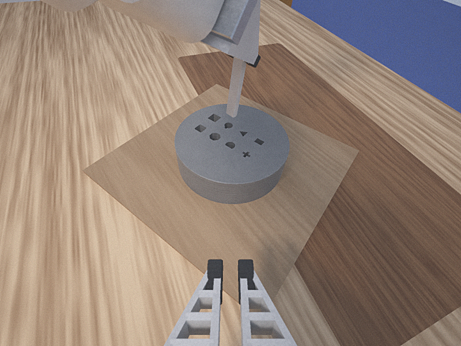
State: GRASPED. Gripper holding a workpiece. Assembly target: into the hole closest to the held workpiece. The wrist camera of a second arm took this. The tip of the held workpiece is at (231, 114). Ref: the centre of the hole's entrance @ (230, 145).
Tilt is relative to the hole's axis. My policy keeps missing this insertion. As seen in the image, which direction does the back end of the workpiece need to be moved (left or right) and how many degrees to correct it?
Left, 4.4 degrees
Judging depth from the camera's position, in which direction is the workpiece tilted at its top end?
Toward the camera's position
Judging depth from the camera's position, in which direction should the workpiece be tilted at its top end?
Away from the camera's position
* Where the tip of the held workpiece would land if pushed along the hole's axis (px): (229, 145)
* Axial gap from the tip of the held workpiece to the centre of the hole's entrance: 38.8 mm
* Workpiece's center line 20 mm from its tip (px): (234, 94)
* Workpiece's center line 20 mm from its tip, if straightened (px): (232, 93)
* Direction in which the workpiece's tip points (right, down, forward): [-0.12, 0.58, 0.81]
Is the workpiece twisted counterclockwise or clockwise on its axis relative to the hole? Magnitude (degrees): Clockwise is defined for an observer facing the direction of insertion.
Unclear from this view: somewhere between 10.0° clockwise and 25.0° counterclockwise. I'd look again from closer, or from another side.
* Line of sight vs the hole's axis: 45.6°
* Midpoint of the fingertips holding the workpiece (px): (244, 56)
